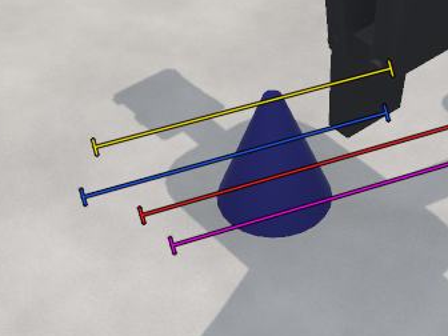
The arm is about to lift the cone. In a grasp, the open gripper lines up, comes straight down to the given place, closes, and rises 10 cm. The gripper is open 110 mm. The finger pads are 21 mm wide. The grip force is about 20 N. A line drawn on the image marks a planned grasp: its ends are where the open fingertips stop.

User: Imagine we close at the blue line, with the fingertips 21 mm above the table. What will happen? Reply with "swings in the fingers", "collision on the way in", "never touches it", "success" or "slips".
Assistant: success
